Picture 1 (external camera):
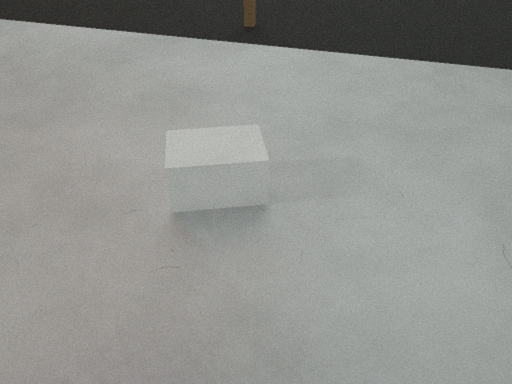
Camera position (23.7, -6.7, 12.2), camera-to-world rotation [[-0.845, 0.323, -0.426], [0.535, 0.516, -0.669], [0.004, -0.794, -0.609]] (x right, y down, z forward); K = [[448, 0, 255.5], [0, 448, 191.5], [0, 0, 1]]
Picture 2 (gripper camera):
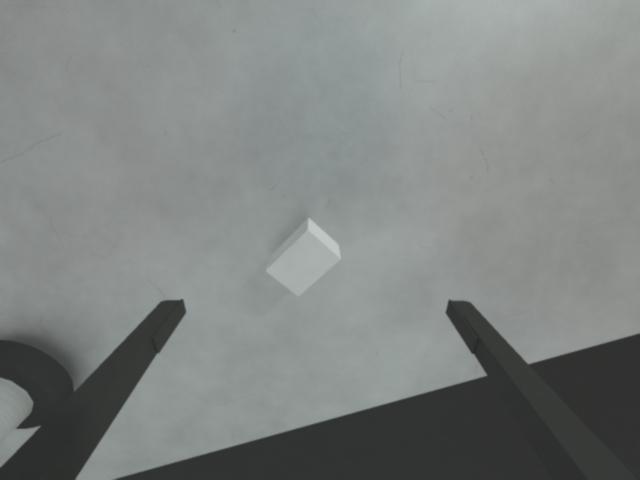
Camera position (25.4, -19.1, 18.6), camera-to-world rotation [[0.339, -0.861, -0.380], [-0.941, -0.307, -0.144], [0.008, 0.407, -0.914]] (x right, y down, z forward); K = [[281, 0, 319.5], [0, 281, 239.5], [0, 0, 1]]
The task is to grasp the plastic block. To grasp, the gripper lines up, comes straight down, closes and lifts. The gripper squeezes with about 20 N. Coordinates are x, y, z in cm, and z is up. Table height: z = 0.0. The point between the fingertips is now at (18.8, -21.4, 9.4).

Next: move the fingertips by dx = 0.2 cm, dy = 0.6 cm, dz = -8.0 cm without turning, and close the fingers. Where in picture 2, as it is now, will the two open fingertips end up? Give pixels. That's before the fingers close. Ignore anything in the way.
(228, 224) and (388, 225)

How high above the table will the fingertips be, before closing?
1.5 cm

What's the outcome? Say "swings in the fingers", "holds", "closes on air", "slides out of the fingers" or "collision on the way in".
slides out of the fingers

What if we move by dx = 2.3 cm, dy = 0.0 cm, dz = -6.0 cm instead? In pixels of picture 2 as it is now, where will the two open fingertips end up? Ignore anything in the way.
(237, 207) and (422, 209)

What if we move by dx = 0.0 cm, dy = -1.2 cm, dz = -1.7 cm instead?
(228, 289) and (453, 289)

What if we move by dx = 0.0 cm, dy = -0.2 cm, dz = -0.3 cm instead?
(193, 302) and (447, 303)

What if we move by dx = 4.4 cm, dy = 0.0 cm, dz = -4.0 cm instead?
(236, 179) and (457, 180)
